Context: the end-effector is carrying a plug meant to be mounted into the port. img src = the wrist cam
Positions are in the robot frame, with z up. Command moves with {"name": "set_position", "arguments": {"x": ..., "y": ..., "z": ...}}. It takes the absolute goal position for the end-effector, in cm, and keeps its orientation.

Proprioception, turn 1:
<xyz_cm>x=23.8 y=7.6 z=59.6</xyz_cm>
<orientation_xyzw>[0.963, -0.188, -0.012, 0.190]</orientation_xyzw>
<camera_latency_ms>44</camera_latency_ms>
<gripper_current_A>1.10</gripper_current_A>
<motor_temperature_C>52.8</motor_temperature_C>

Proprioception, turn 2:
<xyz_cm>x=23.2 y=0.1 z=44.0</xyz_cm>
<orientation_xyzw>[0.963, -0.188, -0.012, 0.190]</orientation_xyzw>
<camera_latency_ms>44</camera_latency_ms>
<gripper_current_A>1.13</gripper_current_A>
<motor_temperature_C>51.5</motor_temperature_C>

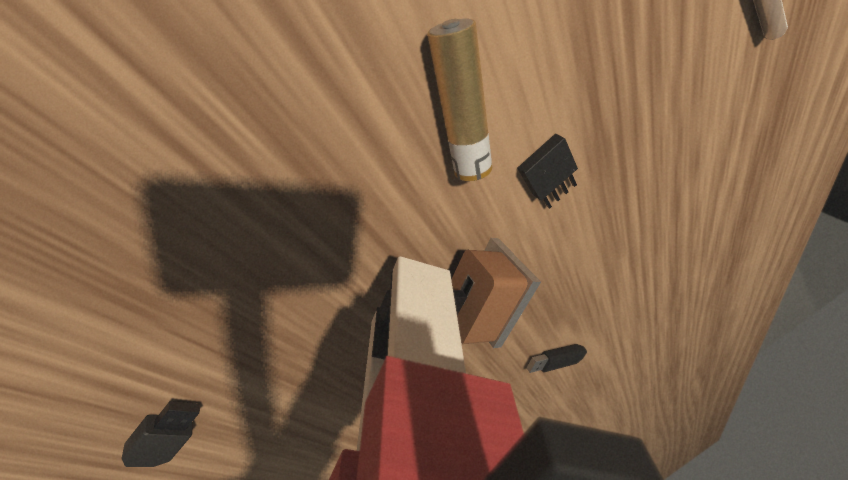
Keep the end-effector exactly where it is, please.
{"name": "set_position", "arguments": {"x": 23.2, "y": 0.1, "z": 44.0}}
